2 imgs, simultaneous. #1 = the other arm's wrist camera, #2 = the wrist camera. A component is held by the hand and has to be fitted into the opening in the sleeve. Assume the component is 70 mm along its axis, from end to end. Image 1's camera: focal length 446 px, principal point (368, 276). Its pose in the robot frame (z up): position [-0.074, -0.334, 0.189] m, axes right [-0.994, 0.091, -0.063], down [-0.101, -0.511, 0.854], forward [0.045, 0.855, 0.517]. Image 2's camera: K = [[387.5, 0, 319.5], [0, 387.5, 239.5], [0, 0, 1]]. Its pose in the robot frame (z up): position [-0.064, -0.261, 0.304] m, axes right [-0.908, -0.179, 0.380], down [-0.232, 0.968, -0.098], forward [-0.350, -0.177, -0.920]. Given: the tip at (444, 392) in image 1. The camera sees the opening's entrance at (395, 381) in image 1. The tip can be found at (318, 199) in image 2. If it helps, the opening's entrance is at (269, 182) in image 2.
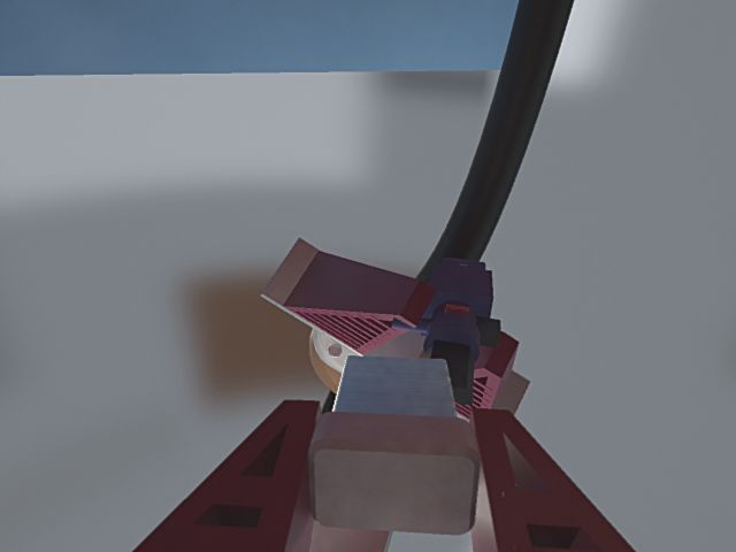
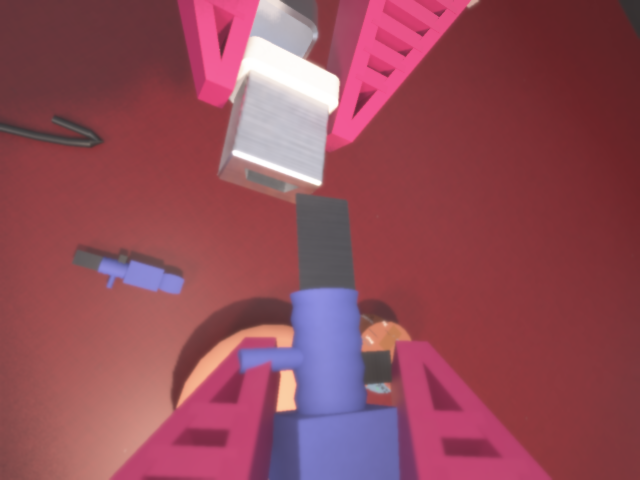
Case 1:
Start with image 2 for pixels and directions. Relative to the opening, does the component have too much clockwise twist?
No.

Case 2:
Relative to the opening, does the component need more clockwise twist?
Yes.

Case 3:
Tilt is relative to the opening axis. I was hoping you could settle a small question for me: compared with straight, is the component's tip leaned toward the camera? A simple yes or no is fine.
Yes

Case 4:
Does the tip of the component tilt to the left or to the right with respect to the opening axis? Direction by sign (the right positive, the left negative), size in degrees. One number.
-9

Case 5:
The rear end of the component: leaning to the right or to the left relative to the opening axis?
right

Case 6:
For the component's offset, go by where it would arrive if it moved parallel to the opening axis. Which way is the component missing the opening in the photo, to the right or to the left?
It's missing it to the right.

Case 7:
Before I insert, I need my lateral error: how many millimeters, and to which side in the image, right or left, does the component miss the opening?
8.6 mm, right

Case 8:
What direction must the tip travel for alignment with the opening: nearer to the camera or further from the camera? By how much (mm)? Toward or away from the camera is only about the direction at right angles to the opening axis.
nearer, 0.5 mm

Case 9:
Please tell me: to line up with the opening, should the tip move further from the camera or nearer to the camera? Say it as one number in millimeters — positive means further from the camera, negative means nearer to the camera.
-0.5

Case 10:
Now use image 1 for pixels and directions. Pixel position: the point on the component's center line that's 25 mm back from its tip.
(453, 331)

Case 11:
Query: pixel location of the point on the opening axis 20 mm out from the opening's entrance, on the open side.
(396, 331)

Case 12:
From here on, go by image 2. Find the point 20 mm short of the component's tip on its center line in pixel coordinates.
(325, 318)

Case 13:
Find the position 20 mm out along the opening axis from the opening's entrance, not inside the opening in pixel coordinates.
(251, 296)

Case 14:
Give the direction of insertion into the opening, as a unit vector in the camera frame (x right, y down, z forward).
[0.08, -0.92, 0.39]

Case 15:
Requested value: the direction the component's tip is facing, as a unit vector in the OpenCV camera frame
[-0.06, -0.95, 0.31]

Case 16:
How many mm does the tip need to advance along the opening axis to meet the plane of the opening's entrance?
1.9 mm

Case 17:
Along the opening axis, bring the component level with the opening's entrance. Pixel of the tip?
(319, 190)

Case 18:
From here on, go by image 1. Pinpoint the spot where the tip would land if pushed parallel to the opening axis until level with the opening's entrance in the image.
(445, 398)
